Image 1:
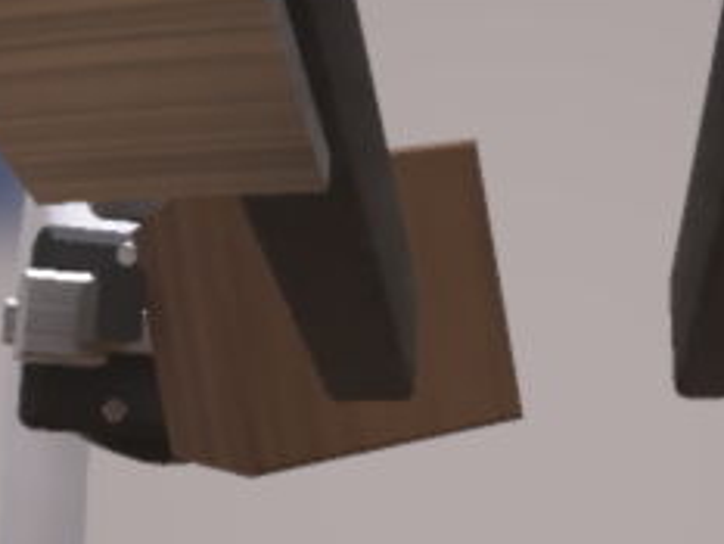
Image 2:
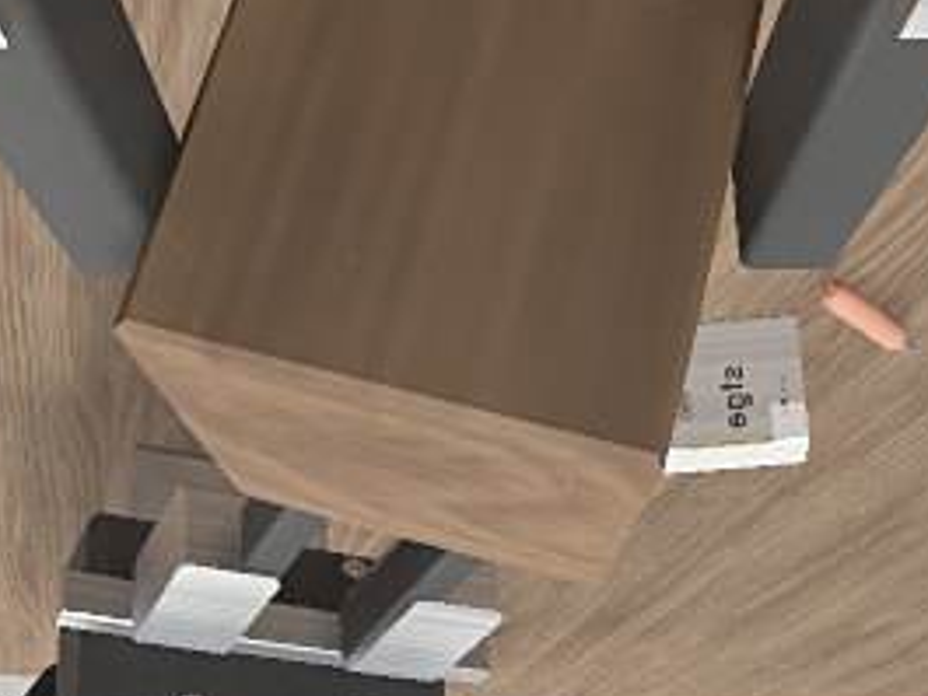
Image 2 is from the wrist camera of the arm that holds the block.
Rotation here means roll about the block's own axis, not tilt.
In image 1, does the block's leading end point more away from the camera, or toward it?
Toward
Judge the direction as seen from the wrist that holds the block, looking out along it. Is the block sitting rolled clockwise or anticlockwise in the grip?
Clockwise
